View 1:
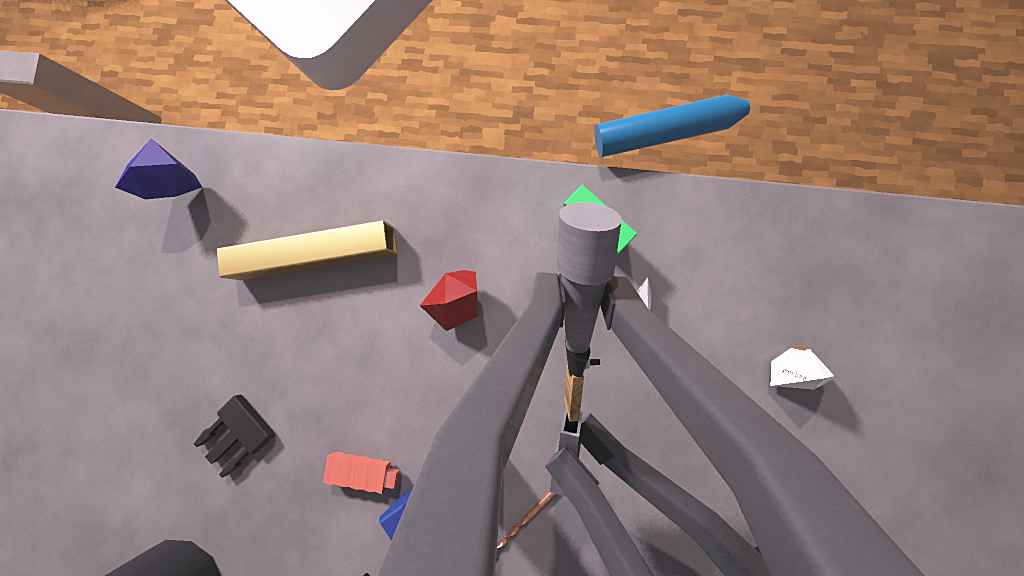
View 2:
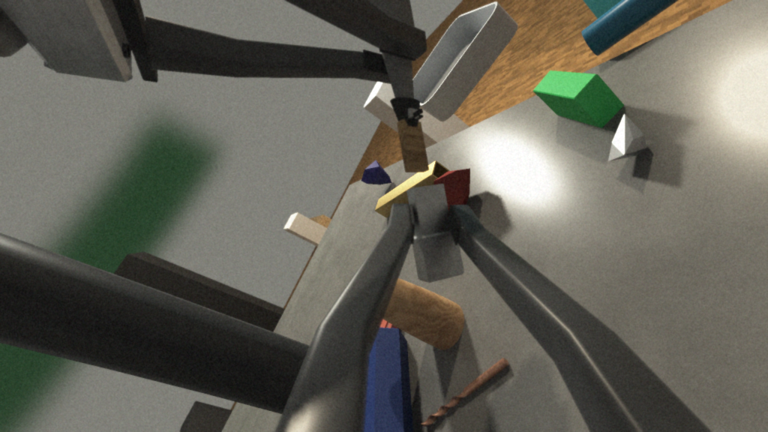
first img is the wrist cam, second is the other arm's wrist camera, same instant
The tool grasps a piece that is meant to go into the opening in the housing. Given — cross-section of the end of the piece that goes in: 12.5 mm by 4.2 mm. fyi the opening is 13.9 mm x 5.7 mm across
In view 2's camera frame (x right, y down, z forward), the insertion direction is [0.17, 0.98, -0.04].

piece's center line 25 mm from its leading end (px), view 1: (575, 366)
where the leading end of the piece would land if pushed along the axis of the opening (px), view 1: (569, 422)
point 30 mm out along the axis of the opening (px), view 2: (414, 127)
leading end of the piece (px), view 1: (571, 410)
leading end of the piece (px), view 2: (417, 171)
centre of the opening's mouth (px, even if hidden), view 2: (424, 187)

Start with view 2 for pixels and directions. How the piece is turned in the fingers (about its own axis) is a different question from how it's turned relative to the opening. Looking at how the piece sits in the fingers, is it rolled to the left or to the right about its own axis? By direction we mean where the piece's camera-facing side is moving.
right
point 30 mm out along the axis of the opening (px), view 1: (579, 370)
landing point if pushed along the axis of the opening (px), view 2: (420, 187)

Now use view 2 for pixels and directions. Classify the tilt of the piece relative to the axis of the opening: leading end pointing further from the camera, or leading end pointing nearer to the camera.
nearer
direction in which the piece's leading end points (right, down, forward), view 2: [0.16, 0.98, -0.07]

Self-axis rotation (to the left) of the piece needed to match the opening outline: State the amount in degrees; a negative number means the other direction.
18.1
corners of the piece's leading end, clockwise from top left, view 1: (564, 400), (573, 399), (578, 421), (569, 421)

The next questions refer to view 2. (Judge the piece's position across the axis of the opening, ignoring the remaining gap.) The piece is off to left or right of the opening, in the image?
Left

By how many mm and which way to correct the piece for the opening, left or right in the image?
2.2 mm right

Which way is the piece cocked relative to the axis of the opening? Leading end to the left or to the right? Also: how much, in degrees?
0.3 deg left
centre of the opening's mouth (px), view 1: (572, 419)

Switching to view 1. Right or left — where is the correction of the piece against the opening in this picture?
Right
